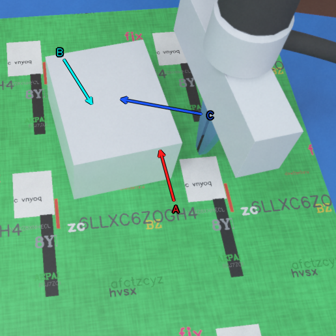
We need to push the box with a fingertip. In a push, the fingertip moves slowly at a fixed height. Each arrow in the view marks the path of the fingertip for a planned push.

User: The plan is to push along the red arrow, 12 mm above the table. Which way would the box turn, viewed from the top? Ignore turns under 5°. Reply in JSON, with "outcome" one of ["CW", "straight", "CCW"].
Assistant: {"outcome": "CCW"}
